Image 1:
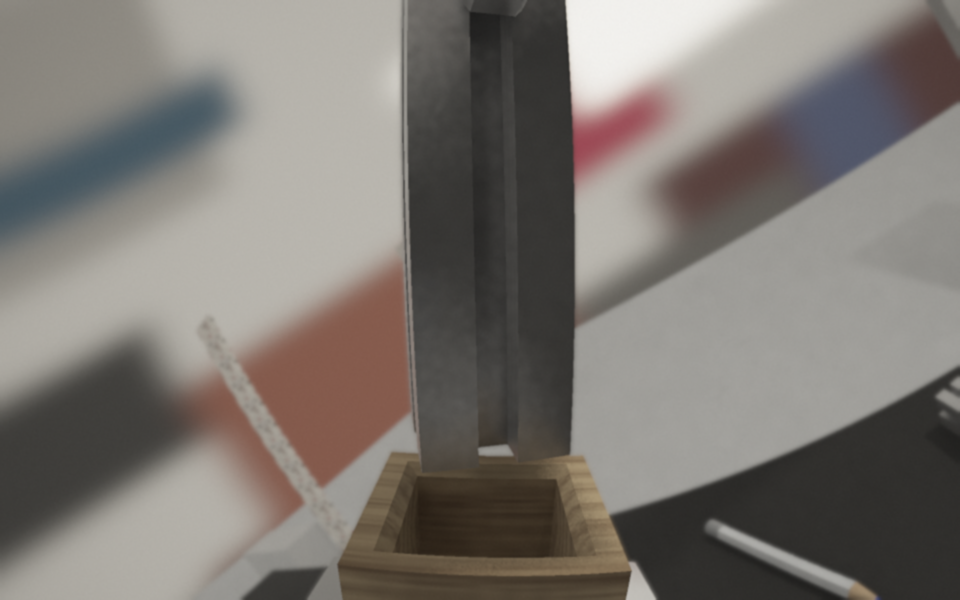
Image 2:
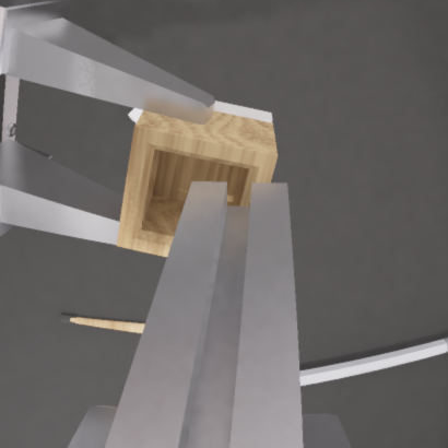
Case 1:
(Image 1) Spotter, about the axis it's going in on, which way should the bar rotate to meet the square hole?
Clockwise
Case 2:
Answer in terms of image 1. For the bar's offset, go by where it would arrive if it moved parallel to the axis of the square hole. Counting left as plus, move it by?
-0.6 mm
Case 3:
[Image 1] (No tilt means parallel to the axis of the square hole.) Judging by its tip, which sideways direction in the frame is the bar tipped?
Right
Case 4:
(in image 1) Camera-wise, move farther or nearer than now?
Nearer
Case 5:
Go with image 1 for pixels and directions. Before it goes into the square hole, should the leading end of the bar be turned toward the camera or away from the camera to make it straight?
toward
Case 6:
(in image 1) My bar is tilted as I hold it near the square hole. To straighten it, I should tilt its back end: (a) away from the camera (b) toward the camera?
a
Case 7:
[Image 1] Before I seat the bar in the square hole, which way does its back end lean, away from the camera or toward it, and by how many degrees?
Toward the camera, by 3 degrees.
